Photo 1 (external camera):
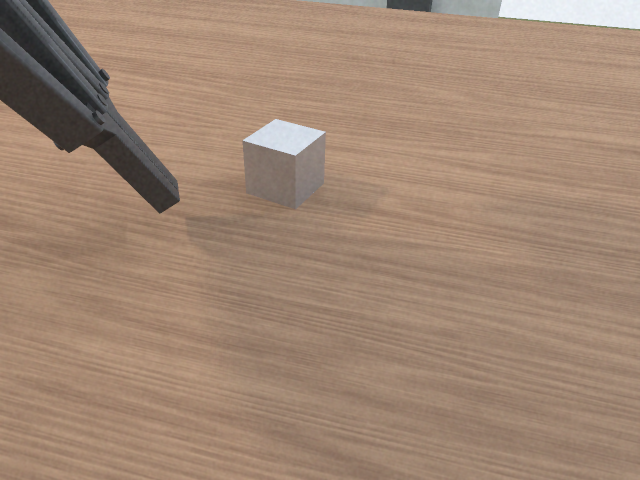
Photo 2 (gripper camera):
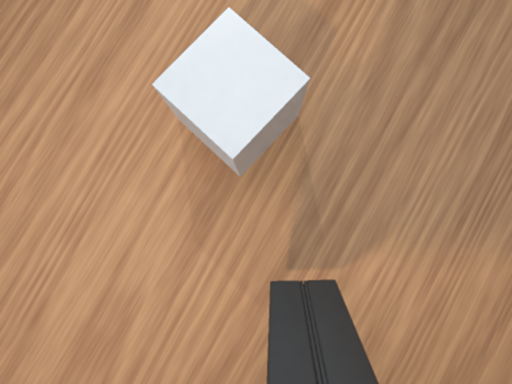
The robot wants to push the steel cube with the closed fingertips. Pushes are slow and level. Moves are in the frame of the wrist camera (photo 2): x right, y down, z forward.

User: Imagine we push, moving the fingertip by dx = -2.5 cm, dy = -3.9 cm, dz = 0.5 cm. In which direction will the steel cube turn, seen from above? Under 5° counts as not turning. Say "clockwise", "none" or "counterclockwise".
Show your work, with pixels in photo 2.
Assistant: The push goes from (302, 295) to (211, 149).
In photo 2, it goes mostly up.
The center of mass is at (235, 102).
The push's line passes left of the center of mass.
Pushing up, left of the center of mass, turns it clockwise.
Answer: clockwise
